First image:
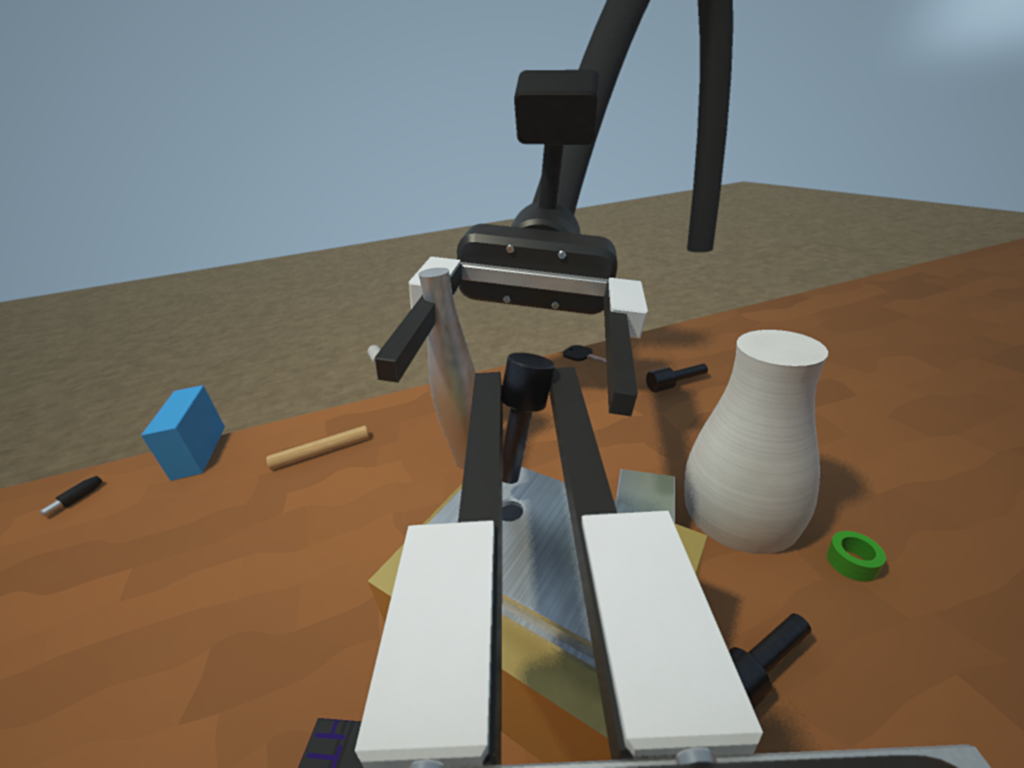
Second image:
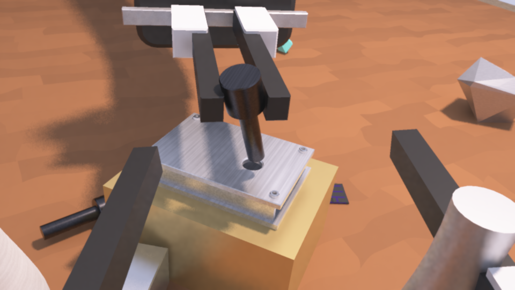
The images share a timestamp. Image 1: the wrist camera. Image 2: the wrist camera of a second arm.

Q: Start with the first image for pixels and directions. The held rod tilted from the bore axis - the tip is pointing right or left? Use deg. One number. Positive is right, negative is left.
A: -16
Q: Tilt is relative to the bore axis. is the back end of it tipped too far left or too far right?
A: right
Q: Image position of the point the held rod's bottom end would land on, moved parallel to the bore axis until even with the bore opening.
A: (510, 495)
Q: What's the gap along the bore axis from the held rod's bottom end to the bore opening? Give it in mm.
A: 10.4 mm
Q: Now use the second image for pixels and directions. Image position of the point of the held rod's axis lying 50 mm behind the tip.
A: (239, 77)
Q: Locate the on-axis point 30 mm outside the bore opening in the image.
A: (257, 114)
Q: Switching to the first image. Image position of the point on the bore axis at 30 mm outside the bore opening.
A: (502, 452)
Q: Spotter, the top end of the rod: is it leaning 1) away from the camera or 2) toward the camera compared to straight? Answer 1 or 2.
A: 1
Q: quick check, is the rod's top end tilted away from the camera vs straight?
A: yes
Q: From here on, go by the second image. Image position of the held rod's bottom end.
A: (256, 155)
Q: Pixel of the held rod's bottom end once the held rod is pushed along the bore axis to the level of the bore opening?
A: (254, 171)
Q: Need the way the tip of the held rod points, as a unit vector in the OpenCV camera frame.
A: [0.13, 0.68, 0.72]
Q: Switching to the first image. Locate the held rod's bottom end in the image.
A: (508, 477)
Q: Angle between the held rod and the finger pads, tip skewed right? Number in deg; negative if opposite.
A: -14
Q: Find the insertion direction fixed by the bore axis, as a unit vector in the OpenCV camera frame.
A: [0.09, 0.86, 0.50]
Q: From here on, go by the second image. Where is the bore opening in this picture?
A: (252, 163)
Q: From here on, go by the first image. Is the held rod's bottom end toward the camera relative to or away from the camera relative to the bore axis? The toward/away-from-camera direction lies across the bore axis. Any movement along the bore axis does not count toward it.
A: away
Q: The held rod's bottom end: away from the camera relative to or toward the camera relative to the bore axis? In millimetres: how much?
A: away, 7.4 mm
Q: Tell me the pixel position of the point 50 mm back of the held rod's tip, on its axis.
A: (531, 361)
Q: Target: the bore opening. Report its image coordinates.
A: (509, 509)
